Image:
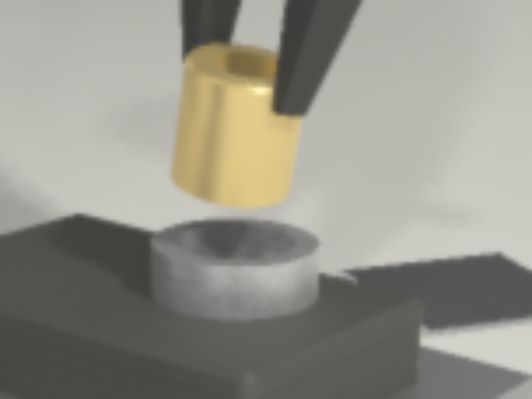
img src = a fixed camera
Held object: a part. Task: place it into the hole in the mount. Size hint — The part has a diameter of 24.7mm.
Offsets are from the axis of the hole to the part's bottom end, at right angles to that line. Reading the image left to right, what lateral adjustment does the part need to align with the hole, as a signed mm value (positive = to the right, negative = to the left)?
+1.2 mm
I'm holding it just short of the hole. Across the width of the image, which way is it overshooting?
To the left.
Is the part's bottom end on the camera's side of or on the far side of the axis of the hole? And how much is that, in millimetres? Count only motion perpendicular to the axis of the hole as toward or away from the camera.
Unclear from this view: somewhere between 7.0 mm to the camera's side and 4.0 mm to the far side. I'd look again from closer, or from another side.
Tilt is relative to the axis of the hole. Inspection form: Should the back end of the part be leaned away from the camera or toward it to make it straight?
The back end should be leaned 9° away from the camera.
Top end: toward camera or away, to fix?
away
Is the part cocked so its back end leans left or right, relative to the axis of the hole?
Right
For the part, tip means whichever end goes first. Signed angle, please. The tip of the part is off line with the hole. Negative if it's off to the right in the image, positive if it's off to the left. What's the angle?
7°
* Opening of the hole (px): (235, 241)
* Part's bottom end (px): (230, 181)
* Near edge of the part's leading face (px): (229, 206)
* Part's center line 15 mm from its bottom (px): (240, 114)
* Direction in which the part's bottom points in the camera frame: [-0.19, 0.87, 0.45]
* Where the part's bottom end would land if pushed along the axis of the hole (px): (230, 242)
